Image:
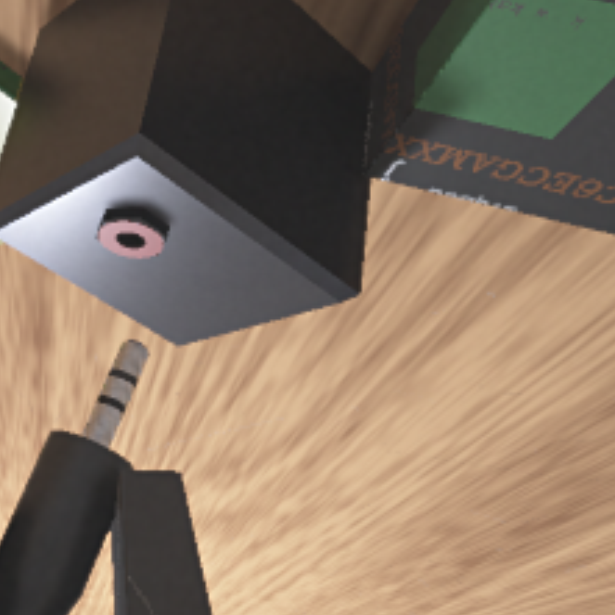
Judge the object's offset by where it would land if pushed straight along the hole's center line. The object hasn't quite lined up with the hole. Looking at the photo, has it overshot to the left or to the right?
It has overshot to the right.

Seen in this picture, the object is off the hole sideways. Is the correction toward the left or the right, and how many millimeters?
Toward the left, 3.6 mm

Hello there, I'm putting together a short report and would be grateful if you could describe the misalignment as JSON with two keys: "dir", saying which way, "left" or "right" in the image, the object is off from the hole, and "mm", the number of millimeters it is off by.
{"dir": "right", "mm": 3.6}

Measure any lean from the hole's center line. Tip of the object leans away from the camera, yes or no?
No

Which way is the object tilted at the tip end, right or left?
Right

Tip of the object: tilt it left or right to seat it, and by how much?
Left by 11°

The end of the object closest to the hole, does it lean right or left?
It leans right.

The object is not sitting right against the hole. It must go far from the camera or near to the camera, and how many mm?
Far from the camera, by 7.6 mm.
